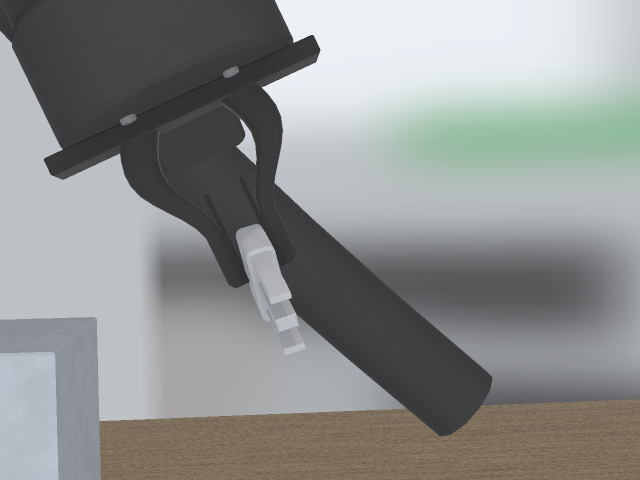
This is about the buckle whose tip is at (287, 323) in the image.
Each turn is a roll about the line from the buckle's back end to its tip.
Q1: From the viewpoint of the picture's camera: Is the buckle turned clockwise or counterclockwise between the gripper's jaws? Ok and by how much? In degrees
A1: Clockwise, 9°

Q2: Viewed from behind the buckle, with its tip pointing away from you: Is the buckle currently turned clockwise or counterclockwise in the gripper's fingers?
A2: Counterclockwise

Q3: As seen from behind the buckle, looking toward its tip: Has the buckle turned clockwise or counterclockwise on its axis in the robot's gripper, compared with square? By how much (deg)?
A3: Counterclockwise, 9°

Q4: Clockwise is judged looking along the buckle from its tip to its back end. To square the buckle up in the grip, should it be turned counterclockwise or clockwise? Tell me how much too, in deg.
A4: Counterclockwise, 9°
